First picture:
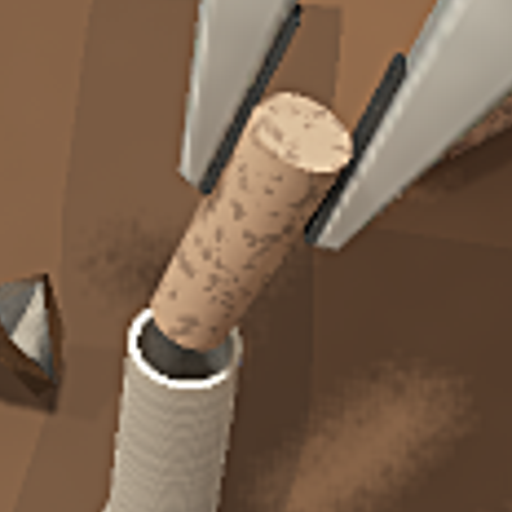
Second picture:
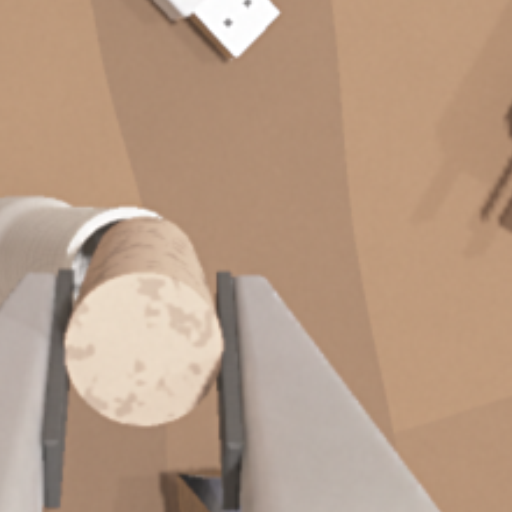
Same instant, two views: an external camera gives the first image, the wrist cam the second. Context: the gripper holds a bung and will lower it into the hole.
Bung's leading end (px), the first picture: (189, 318)
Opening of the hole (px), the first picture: (185, 343)
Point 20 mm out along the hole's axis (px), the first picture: (196, 264)
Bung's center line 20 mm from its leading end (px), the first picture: (239, 235)
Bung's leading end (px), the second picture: (144, 265)
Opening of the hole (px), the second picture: (128, 276)
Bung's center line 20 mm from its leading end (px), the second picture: (144, 300)
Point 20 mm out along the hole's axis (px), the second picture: (173, 283)
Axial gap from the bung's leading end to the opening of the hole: 8.5 mm
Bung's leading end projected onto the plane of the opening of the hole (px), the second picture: (127, 263)
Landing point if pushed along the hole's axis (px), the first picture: (184, 352)
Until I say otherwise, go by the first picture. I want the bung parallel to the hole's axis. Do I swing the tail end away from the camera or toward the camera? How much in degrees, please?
7.3° toward
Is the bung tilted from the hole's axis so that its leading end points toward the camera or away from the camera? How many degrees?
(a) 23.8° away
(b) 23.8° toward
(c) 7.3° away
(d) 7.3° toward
d
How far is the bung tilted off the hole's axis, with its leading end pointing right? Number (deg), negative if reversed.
-17.5
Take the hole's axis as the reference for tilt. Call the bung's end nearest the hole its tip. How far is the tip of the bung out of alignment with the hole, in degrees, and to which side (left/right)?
17.5 degrees, left
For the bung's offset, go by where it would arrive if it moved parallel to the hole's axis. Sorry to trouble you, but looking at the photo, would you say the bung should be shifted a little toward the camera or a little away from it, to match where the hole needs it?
away
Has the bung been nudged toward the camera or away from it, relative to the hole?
Toward it
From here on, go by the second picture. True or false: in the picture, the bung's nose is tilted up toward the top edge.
True
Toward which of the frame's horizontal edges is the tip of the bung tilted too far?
Toward the top edge
